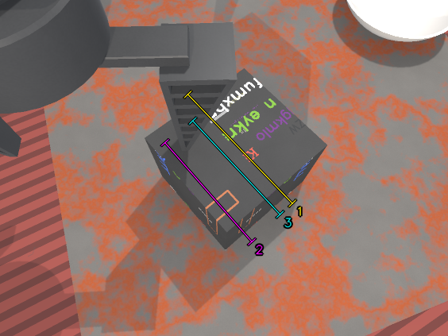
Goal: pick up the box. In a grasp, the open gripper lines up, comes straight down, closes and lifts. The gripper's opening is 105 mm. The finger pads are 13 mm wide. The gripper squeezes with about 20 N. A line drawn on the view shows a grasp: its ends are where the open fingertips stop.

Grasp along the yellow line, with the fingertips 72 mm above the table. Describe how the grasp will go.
The fingers miss it, and close on air.
